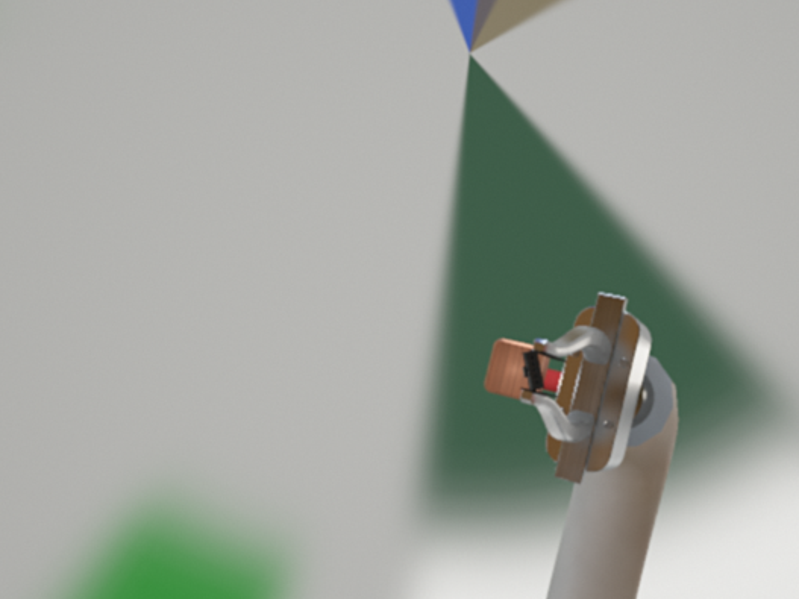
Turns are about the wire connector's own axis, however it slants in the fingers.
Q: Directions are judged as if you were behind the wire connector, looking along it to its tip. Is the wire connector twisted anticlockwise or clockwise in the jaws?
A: Clockwise
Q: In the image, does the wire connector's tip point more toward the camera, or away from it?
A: Toward
